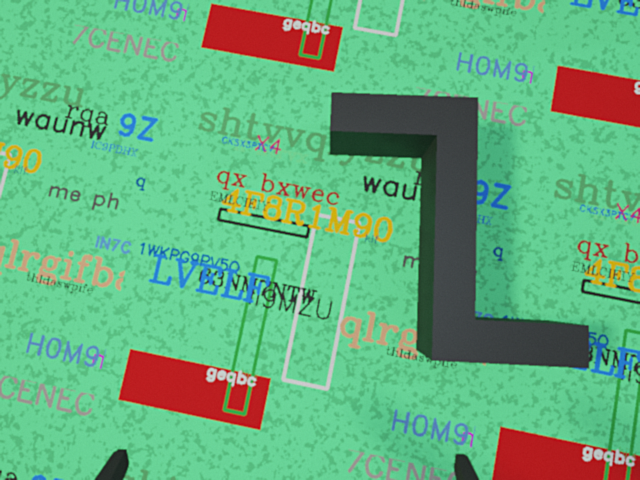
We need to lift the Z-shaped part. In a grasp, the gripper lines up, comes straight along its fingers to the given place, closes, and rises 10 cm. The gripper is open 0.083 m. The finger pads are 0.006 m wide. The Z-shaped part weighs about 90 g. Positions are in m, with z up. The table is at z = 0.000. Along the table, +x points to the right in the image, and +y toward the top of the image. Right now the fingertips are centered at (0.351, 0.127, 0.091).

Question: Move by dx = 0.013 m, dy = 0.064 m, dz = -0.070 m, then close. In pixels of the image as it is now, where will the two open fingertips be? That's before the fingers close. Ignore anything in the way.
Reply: (236, 236) and (439, 237)

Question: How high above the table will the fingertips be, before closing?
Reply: 0.020 m

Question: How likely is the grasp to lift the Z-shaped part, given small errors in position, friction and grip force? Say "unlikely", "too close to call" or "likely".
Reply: unlikely
